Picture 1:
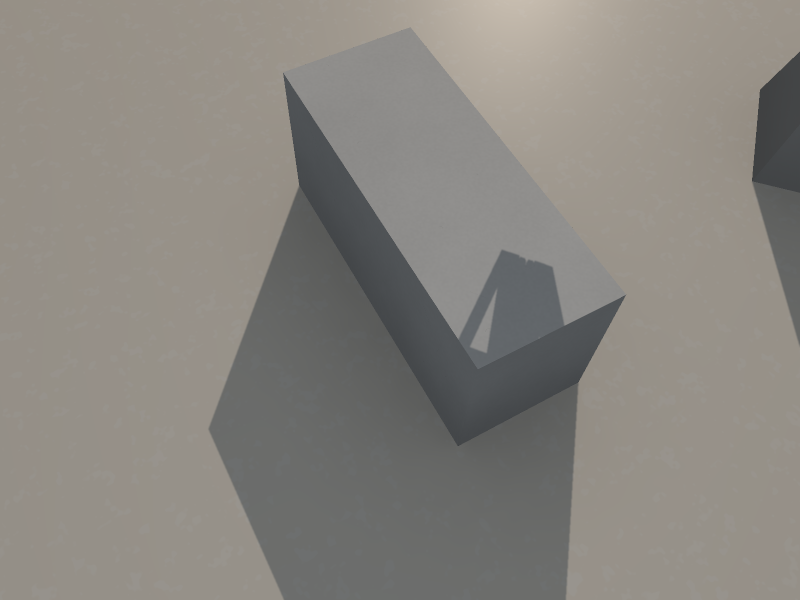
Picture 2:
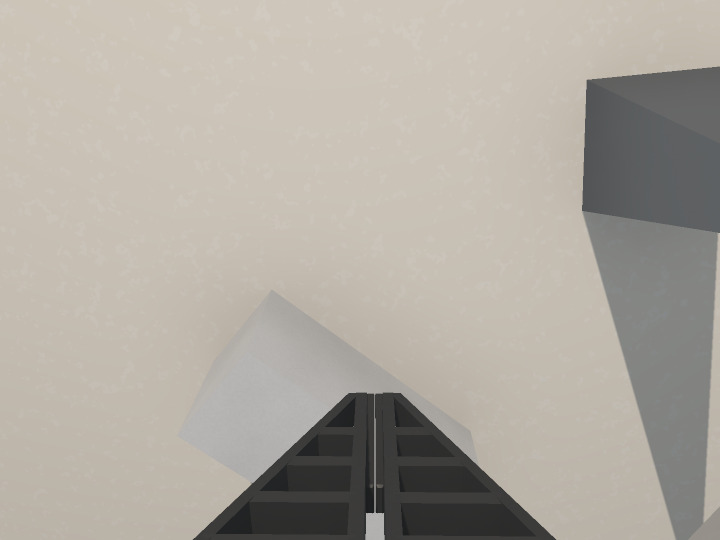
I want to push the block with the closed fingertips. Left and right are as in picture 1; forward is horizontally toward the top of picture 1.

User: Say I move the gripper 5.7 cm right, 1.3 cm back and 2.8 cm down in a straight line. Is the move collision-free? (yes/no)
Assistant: yes
